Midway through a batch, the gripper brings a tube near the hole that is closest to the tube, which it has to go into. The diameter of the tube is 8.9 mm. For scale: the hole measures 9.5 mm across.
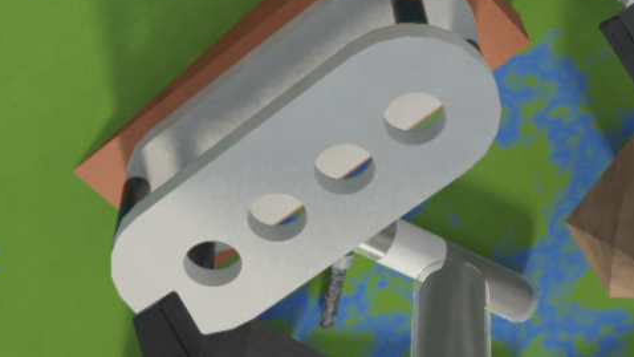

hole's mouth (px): (414, 119)
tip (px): (451, 285)
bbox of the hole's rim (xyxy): [383, 92, 446, 145]
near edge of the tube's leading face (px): (446, 259)
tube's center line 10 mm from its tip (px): (450, 346)
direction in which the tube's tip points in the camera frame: [0.12, -0.47, 0.88]
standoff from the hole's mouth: 38.3 mm
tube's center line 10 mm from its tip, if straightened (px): (463, 346)
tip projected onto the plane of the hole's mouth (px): (415, 109)

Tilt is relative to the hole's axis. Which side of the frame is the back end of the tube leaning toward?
Left

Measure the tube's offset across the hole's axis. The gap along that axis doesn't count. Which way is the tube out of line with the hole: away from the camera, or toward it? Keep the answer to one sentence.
It is out of line toward the camera.

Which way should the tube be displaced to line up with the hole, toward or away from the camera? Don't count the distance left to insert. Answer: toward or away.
away
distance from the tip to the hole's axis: 1.8 mm
